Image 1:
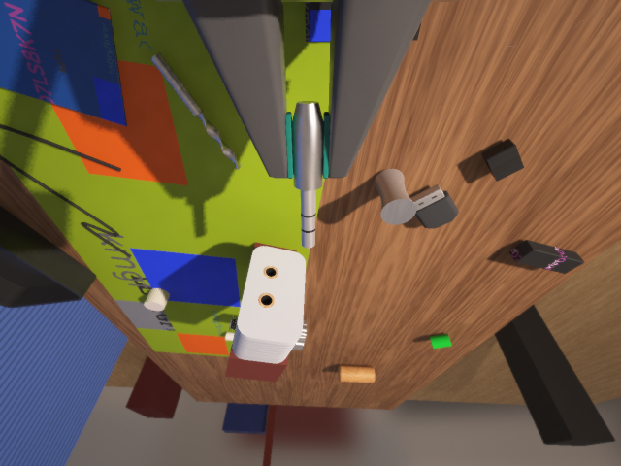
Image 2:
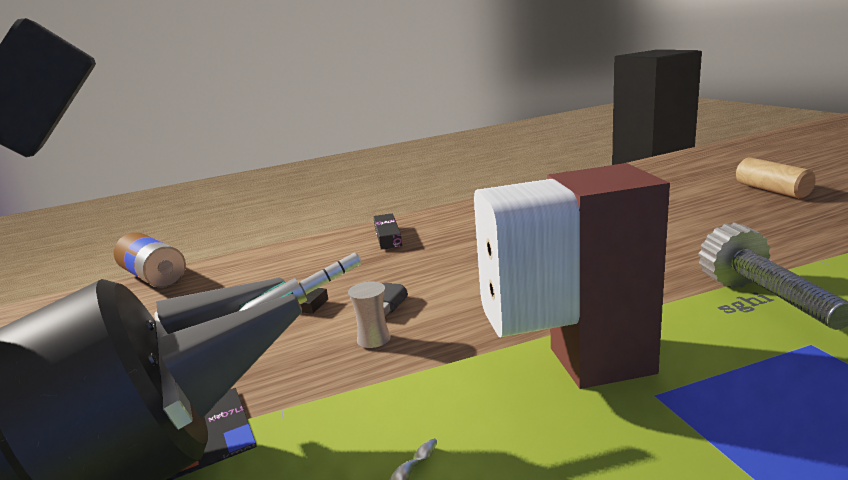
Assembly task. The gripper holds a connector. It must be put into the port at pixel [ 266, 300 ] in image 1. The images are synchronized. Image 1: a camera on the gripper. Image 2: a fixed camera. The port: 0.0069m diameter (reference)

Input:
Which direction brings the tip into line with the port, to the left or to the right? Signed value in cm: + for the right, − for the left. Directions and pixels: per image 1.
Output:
-0.99
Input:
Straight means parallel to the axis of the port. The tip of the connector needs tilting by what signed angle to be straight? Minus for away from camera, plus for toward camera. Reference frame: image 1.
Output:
-10°
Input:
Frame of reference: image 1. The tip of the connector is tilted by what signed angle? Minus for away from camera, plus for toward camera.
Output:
+10°
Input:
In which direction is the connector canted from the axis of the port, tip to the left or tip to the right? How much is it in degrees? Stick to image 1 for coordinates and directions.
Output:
19° right
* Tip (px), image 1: [308, 245]
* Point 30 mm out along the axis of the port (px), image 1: [275, 273]
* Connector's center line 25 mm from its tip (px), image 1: [308, 196]
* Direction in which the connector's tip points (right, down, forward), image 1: [0.00, 0.84, 0.54]
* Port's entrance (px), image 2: [489, 248]
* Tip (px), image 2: [359, 257]
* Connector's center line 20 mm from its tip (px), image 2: [320, 278]
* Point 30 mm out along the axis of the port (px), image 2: [425, 259]
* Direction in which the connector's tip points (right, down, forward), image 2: [0.84, -0.46, 0.29]
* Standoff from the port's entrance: 5.94 cm
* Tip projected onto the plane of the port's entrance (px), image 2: [483, 238]
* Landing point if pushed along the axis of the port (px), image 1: [281, 305]
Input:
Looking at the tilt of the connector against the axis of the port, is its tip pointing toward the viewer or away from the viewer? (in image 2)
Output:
Away
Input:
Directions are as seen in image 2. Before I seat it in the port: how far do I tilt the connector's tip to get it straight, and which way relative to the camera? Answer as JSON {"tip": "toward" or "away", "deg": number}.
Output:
{"tip": "toward", "deg": 10}
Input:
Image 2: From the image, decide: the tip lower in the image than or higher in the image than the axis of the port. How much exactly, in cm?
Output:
0.53 cm higher
